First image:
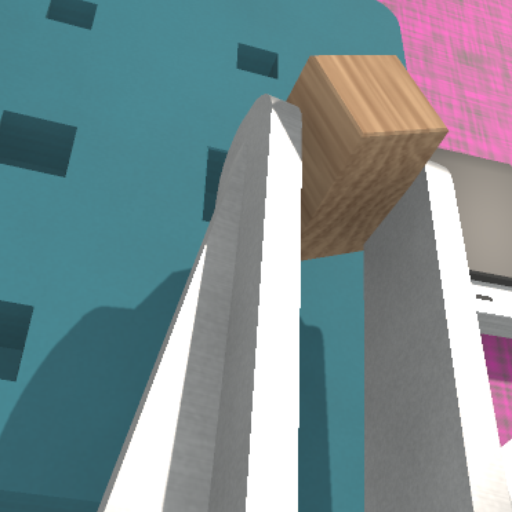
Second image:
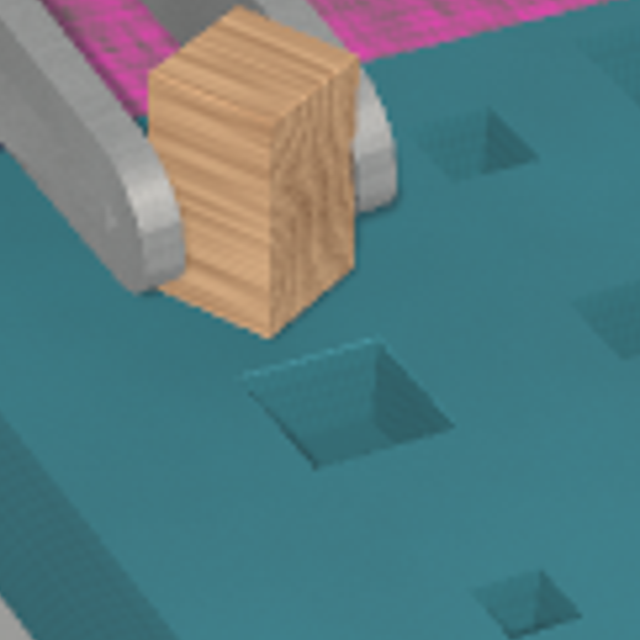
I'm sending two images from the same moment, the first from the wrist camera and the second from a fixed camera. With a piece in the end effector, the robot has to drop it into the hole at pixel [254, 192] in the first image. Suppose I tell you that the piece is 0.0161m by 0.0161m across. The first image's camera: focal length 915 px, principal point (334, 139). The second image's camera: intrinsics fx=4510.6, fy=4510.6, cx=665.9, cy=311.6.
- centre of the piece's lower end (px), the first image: (303, 218)
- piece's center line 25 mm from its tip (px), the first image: (368, 111)
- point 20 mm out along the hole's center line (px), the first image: (290, 113)
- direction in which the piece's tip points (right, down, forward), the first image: [-0.40, 0.68, 0.61]
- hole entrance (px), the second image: (348, 401)
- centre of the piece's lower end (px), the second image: (252, 278)
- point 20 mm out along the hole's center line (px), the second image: (360, 254)
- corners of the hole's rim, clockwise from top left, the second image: (239, 377), (378, 338), (457, 425), (316, 467)
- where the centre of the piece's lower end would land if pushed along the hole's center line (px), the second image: (247, 349)
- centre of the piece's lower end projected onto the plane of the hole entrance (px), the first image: (284, 255)
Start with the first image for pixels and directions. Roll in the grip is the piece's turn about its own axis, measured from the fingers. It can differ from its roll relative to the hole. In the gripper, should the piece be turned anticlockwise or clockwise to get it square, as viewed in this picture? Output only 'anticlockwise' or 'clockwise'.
clockwise
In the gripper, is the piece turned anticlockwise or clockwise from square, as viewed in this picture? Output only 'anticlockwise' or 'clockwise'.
anticlockwise
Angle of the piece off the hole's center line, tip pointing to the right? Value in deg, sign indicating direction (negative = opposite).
-3
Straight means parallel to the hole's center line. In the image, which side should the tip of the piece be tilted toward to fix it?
Right
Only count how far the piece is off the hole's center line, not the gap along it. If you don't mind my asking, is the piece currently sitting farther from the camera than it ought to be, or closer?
closer
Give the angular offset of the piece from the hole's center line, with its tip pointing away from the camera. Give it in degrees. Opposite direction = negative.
-1
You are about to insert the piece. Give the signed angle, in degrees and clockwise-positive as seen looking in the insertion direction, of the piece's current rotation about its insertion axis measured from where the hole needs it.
-26°
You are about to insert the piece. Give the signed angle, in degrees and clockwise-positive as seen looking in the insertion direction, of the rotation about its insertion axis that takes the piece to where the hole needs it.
+26°
